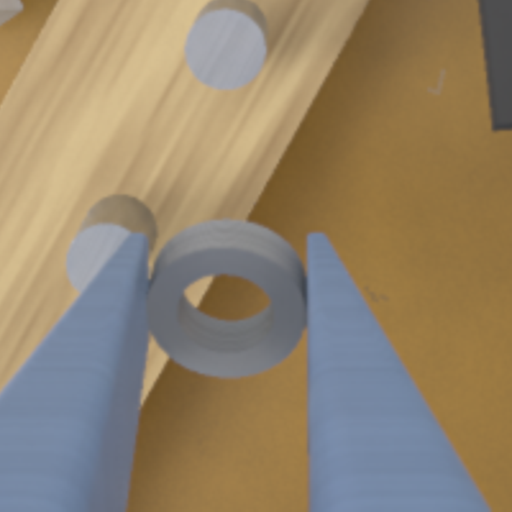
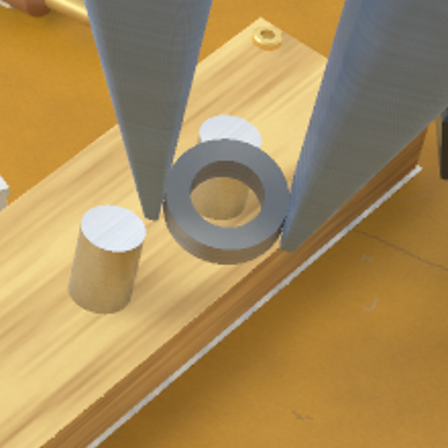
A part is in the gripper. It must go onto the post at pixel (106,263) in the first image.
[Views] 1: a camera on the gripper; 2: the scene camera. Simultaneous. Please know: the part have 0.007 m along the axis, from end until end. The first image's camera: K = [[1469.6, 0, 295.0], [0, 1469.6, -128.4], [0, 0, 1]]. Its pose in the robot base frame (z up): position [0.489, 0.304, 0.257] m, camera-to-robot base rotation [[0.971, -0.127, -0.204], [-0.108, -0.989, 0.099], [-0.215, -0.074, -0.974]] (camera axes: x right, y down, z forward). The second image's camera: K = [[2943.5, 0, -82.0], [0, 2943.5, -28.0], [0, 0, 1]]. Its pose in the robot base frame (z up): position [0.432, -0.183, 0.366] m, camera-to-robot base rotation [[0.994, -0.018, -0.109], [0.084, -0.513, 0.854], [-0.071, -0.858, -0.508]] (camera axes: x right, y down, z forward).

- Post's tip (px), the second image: x=113, y=228
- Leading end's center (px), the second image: x=224, y=210
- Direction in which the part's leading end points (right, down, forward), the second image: [0.00, 0.51, 0.86]
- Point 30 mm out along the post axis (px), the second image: x=138, y=111
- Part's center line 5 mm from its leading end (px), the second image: x=226, y=197
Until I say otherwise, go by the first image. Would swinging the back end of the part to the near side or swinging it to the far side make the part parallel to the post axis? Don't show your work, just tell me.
Near side
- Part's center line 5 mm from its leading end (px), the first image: x=226, y=305
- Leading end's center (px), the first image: x=229, y=283
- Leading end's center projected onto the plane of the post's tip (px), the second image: x=214, y=249
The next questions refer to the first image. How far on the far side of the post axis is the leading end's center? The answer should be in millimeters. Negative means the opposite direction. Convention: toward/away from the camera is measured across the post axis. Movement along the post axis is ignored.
-5.8
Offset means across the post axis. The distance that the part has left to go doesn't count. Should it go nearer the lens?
No
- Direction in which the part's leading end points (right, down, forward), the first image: [0.03, -0.39, 0.92]
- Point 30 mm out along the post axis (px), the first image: x=75, y=334
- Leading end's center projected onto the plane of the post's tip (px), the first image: x=232, y=260
